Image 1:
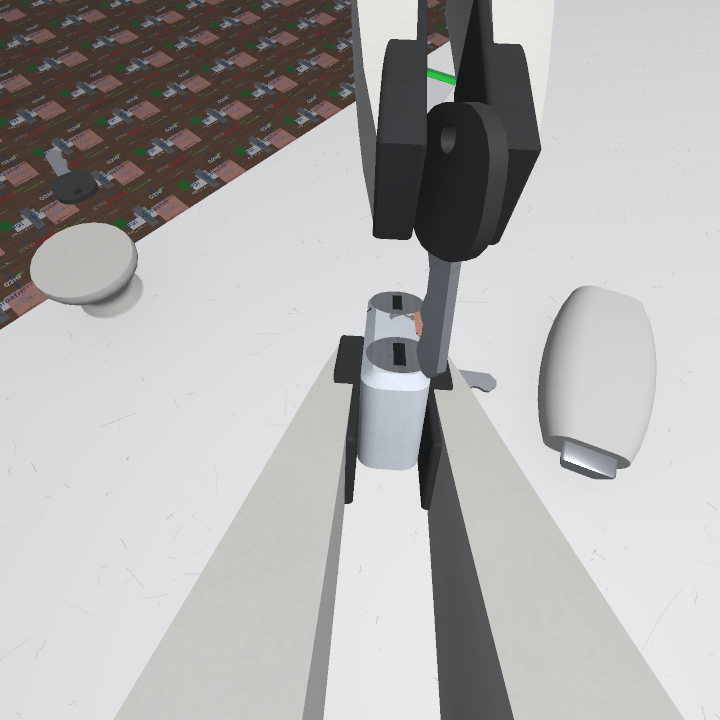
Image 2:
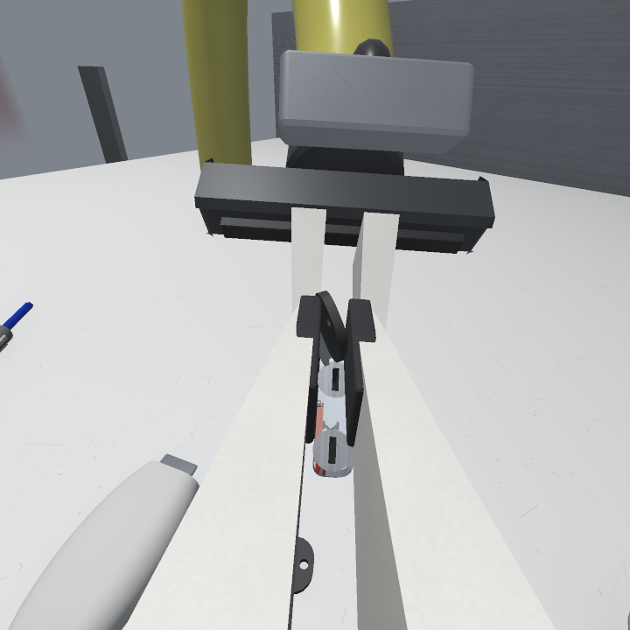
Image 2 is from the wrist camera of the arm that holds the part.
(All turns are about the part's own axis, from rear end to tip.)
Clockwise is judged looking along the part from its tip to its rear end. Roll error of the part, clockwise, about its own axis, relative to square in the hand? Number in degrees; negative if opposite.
24
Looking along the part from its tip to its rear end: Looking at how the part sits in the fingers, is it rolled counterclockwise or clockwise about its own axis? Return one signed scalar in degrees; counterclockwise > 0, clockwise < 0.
-24
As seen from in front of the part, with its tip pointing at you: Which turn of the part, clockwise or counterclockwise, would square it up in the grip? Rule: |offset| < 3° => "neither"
counterclockwise
